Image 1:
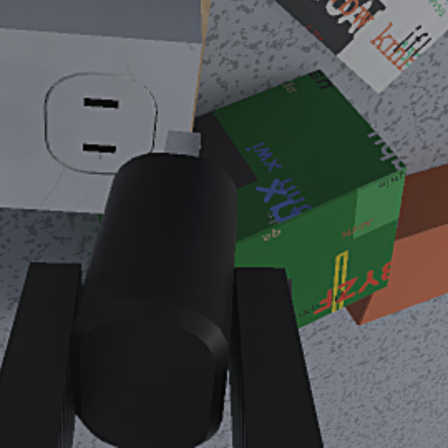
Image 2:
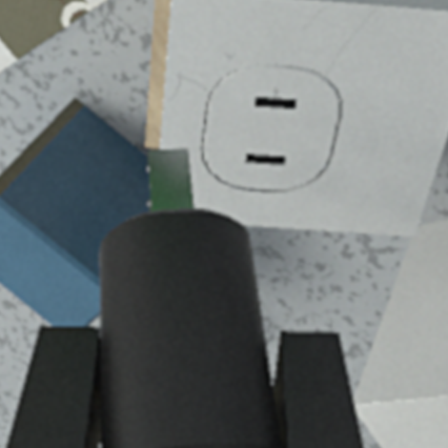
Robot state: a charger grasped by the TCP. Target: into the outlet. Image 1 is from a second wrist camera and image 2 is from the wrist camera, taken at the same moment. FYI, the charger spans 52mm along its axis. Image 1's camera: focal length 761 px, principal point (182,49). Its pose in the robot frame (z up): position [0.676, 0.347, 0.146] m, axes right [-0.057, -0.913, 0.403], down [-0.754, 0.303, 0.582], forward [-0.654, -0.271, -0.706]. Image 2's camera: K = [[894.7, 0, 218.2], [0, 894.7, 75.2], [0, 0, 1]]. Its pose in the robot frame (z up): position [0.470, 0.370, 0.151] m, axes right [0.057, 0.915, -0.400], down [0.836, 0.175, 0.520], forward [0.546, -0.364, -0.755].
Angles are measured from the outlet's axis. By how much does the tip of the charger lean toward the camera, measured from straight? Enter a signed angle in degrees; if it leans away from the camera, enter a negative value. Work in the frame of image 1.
-8°
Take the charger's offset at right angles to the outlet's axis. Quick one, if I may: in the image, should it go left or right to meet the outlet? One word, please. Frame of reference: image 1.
left
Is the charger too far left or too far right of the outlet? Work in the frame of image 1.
right
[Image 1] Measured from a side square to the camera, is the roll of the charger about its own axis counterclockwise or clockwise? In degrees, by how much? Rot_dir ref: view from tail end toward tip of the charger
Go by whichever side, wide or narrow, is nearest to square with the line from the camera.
counterclockwise, 5°
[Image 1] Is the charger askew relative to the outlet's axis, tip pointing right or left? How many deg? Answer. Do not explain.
right, 6°
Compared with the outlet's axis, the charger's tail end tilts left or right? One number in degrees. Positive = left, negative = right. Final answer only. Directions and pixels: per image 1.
6
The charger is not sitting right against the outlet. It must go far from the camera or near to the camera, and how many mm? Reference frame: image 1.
Far from the camera, by 1.8 mm.
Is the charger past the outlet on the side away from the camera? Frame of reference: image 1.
No
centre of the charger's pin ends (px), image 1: (183,160)
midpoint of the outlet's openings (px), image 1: (100,126)
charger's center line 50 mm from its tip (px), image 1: (147,380)
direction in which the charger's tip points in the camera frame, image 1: [0.10, -0.48, 0.87]
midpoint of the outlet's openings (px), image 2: (270,132)
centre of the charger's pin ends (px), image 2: (167,176)
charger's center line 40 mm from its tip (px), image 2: (186,417)
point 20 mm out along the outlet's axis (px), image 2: (276,217)
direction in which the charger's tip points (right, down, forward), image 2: [-0.10, -0.71, 0.70]
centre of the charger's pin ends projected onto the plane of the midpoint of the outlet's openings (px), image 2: (170,134)
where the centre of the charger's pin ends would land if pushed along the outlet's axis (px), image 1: (183,124)
